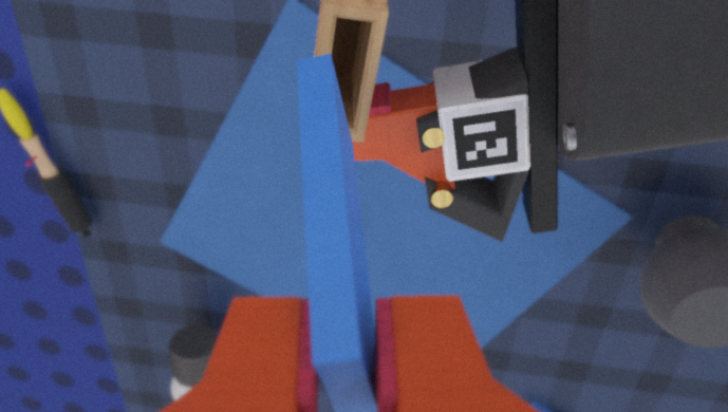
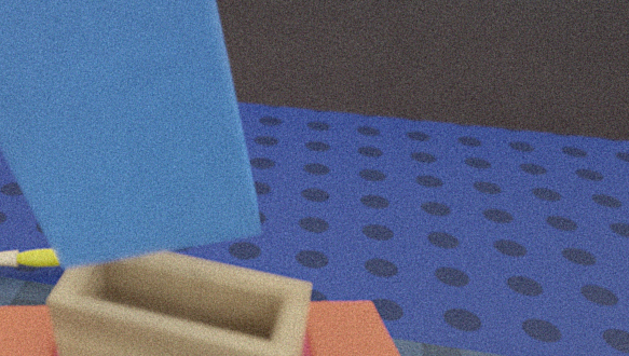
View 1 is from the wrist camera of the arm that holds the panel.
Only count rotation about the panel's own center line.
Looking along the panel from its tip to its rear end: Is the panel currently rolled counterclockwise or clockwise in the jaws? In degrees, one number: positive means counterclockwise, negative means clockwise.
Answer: -10
